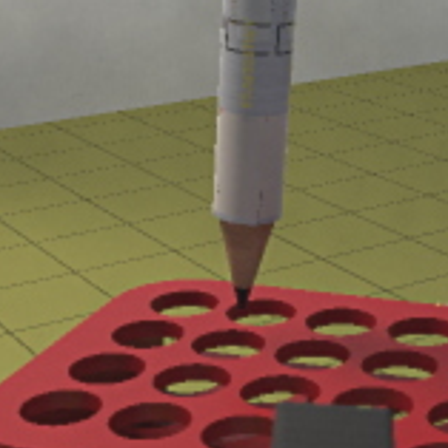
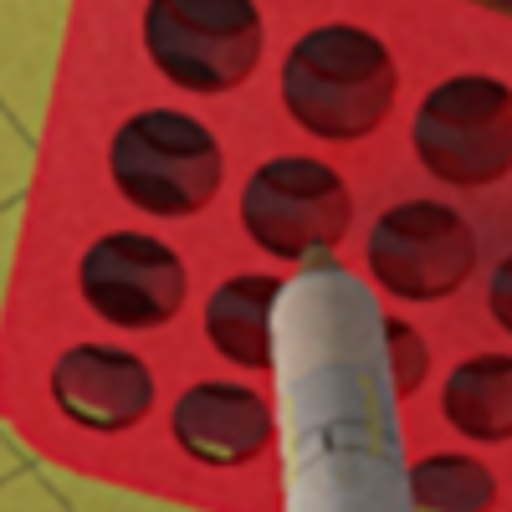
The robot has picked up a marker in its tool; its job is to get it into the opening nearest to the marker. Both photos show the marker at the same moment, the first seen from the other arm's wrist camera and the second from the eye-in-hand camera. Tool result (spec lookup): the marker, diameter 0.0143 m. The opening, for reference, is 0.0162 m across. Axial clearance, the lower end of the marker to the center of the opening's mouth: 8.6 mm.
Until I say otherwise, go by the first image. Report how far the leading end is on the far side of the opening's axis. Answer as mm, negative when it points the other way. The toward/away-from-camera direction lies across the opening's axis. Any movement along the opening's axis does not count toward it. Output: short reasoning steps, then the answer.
The first image: leading end at (241, 307), opening at (228, 343)
The second image: leading end at (316, 241), opening at (296, 209)
Let g be the gap along the axis, d the offset away from the first image's camera, and s the offset to the right in the first image
s ≈ 3.2 mm
In the first image it looks 7.6 mm out along the axis: 0.92 g + 0.4 d = 7.6
In the second image it looks 3.9 mm out along the axis: 0.44 g - 0.88 d - 0.17 s = 3.9
Solving: g = 8.6 mm, d = -0.8 mm
So: -0.8

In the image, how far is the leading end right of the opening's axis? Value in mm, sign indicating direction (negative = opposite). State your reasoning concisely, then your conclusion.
Leading end at (241, 307), opening at (228, 343)
Gap along the axis ≈ 8.6 mm
Pushed straight in, it lands at (243, 344)
Its miss has a component of 14.6 px right
Scale that way ≈ 4.62 px/mm
Offset = 14.6 / 4.62 = 3.2 mm
So: 3.2

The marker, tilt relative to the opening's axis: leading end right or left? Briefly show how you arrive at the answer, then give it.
Leading end at (241, 307)
50 mm back along its center line: (255, 78)
If it were straight, that would be at (231, 77)
The difference has a component of 23.3 px right
At about 5.01 px/mm, that's 23.3 / 5.01 = 4.7 mm
Its back end leans asin(4.7 / 50) = 5° that way, so its leading end points left
So: Left
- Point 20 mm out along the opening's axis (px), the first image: (224, 257)
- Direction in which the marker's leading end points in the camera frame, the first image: [-0.08, 0.92, 0.39]
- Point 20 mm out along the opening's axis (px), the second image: (290, 277)
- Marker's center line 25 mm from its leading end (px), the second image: (328, 333)
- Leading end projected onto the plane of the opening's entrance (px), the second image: (318, 212)

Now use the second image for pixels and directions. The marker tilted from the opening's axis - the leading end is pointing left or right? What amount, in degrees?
Left, 5°
